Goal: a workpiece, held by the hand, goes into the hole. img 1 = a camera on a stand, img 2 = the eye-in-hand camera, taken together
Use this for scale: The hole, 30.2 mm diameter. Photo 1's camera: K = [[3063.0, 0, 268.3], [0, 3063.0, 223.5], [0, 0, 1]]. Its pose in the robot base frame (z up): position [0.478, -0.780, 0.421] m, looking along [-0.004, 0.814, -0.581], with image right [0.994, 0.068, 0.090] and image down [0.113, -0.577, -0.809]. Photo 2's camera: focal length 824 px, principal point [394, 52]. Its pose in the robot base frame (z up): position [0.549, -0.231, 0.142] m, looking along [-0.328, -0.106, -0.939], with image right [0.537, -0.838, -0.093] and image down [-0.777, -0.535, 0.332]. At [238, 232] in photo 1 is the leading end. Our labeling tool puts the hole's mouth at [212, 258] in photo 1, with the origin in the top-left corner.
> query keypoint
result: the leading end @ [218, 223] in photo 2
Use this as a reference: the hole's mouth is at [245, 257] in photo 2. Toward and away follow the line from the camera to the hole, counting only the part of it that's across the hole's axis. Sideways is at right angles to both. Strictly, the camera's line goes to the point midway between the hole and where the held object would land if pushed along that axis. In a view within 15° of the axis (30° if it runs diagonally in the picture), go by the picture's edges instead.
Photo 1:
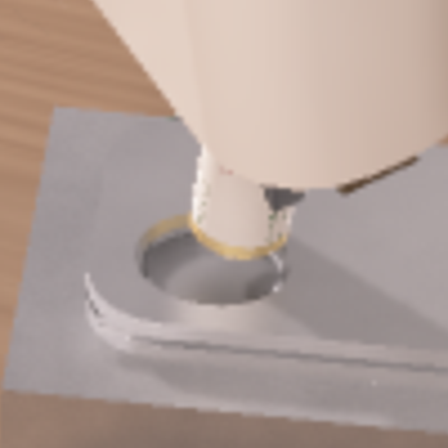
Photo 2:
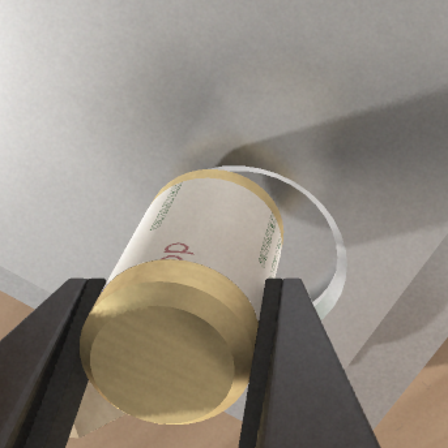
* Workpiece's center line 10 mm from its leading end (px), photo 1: [244, 197]
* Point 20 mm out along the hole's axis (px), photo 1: [220, 183]
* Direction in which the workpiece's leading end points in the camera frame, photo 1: [-0.14, 0.76, 0.64]
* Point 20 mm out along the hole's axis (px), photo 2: [209, 336]
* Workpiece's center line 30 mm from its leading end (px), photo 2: [170, 346]
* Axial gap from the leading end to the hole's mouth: 2.5 mm
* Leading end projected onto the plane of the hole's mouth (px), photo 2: [222, 215]
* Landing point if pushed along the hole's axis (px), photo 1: [237, 241]

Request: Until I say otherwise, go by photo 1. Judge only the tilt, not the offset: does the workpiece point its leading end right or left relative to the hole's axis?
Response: Left

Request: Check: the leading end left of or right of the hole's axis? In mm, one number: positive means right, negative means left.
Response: +4.9

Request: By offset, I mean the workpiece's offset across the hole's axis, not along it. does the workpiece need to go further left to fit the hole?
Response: yes

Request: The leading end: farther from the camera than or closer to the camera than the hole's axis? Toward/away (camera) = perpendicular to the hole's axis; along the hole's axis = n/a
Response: Farther

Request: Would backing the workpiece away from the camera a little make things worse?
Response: Yes

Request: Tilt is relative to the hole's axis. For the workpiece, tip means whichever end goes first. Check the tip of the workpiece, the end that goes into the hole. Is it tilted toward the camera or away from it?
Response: Away from it

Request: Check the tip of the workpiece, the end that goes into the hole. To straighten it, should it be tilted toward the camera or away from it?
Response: Toward the camera

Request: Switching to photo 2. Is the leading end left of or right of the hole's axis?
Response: Left

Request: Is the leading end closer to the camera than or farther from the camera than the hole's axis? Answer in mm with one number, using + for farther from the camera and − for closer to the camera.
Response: -5.4

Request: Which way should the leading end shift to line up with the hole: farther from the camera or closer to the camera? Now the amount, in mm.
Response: Farther, 5.4 mm
